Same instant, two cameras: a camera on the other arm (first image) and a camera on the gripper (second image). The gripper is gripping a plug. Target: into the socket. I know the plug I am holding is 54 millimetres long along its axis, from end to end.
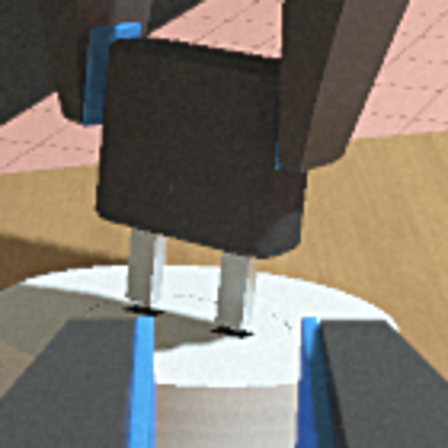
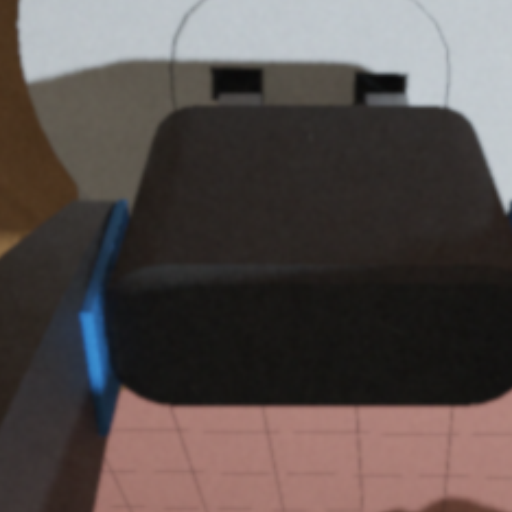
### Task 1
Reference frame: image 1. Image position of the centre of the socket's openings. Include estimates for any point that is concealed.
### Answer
(187,321)
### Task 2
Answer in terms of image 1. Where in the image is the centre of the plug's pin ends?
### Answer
(186,313)
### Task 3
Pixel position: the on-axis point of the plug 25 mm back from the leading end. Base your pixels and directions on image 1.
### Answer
(198,195)
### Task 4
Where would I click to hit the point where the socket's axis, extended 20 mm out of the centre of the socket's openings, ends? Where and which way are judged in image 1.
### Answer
(192,227)
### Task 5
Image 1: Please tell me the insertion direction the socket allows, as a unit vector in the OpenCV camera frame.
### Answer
[-0.05, 0.97, 0.23]
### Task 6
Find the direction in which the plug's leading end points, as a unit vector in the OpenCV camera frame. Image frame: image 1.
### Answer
[-0.10, 0.96, 0.26]
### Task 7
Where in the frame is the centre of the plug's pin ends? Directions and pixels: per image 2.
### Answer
(313,104)
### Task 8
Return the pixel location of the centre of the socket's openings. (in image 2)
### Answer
(308,87)
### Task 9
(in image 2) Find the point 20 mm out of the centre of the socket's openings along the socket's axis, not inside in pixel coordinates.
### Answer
(302,150)
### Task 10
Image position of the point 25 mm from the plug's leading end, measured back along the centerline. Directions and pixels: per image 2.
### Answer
(316,192)
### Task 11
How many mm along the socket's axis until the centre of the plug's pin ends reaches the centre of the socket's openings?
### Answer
2.2 mm
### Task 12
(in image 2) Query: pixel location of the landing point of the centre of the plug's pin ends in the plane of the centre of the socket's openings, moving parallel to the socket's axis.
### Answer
(314,98)
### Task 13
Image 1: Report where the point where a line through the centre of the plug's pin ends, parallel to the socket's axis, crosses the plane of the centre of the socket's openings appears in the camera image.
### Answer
(186,324)
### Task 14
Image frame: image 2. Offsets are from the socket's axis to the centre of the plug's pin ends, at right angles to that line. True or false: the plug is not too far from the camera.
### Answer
False
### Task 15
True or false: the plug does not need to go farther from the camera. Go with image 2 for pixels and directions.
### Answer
True
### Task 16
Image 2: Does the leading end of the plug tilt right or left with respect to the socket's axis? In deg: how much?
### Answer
left, 3 degrees
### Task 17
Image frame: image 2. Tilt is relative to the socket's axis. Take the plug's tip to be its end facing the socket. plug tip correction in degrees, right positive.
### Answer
3
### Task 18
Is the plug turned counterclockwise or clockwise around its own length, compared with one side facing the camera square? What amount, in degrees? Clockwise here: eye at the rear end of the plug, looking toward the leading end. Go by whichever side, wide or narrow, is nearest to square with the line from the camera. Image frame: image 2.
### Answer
clockwise, 2 degrees
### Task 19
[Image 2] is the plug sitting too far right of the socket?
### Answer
yes
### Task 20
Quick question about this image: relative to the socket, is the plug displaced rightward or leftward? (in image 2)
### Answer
It's displaced rightward.
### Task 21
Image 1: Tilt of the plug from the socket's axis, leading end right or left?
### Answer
left
